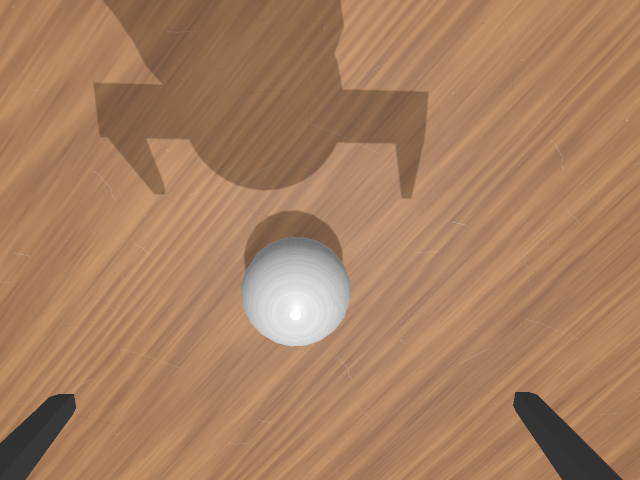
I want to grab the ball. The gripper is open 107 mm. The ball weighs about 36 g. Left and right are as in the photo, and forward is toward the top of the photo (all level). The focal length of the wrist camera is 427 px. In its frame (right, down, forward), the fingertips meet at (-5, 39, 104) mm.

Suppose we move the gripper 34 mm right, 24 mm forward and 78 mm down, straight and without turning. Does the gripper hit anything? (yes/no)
no

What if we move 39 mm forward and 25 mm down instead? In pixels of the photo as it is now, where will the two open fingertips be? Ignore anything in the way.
(99, 218) and (489, 223)

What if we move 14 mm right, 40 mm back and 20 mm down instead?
(174, 466) and (511, 462)
